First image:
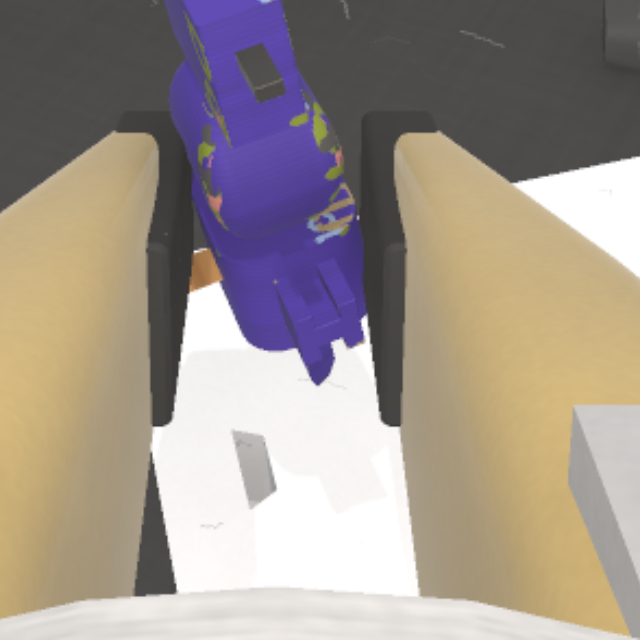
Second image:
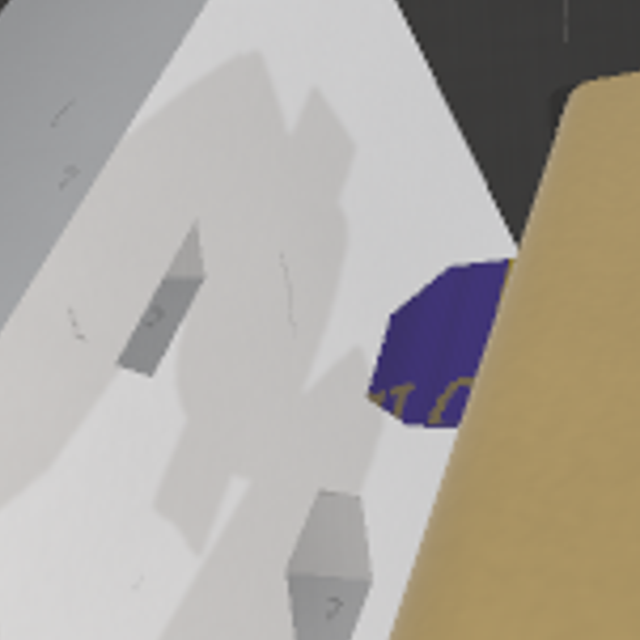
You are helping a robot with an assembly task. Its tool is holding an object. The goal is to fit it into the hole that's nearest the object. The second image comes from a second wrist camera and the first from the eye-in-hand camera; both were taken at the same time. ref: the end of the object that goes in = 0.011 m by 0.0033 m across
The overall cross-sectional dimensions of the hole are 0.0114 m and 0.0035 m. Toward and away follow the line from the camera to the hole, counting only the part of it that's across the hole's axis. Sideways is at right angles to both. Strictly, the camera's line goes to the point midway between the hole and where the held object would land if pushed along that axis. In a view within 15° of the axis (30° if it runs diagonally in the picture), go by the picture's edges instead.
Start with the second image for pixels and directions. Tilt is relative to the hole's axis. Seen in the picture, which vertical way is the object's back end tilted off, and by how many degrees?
Up, 5°
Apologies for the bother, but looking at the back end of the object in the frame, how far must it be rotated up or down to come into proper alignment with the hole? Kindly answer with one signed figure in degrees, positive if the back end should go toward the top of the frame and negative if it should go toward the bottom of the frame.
-5°
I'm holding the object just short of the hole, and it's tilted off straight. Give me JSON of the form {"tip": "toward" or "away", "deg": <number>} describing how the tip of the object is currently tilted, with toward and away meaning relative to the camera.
{"tip": "away", "deg": 3}
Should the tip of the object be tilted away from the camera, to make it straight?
No
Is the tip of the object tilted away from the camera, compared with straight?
Yes
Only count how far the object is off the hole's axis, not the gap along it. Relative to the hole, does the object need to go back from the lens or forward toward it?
Forward toward the lens, 8 mm.
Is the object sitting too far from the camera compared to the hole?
Yes
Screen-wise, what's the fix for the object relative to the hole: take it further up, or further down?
Take it further up on the screen.
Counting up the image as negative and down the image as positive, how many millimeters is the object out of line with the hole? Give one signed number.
+3 mm
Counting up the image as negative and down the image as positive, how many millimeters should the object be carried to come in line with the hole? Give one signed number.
-3 mm
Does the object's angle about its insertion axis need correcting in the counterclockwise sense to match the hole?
No.
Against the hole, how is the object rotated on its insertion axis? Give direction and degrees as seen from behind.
Anticlockwise 6°
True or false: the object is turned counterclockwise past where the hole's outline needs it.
True
